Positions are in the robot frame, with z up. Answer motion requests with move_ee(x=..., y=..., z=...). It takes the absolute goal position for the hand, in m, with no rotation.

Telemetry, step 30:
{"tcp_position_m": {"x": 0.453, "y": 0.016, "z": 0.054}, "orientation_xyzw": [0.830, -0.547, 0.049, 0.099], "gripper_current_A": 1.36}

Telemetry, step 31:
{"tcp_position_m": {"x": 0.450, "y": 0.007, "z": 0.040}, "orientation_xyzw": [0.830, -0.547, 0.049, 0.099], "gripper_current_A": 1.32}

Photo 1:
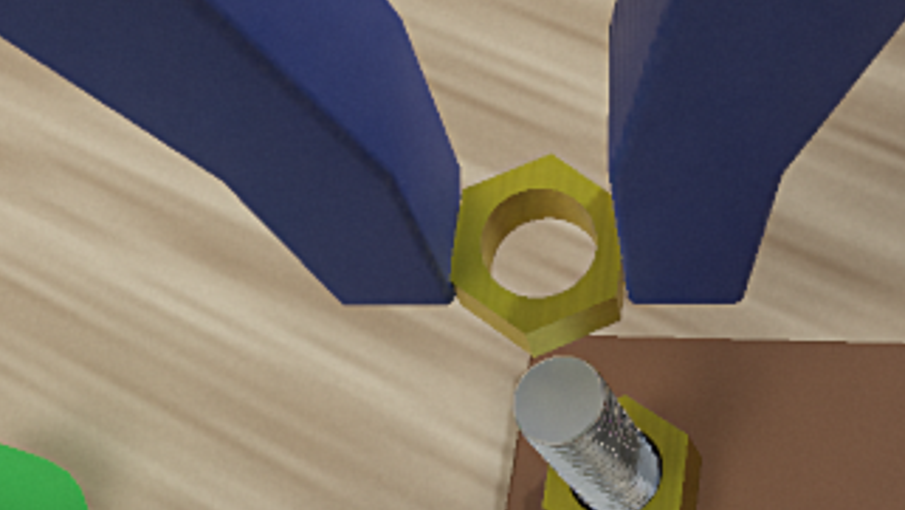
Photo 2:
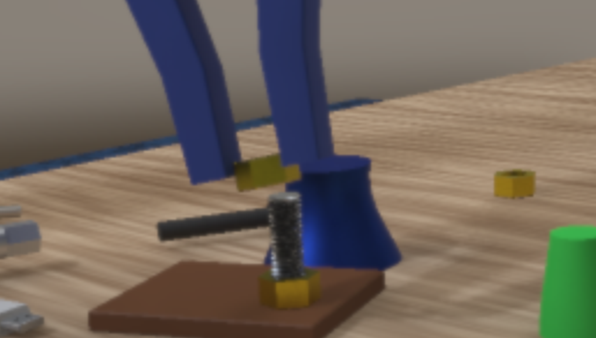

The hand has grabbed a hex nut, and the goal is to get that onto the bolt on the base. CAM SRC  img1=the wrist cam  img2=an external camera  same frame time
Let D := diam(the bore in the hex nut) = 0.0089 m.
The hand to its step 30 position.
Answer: move_ee(x=0.453, y=0.016, z=0.054)

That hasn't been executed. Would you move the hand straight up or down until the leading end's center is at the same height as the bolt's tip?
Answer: move_ee(x=0.450, y=0.007, z=0.036)

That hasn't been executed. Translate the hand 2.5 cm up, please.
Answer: move_ee(x=0.450, y=0.007, z=0.065)

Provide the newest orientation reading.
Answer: [0.830, -0.547, 0.049, 0.099]
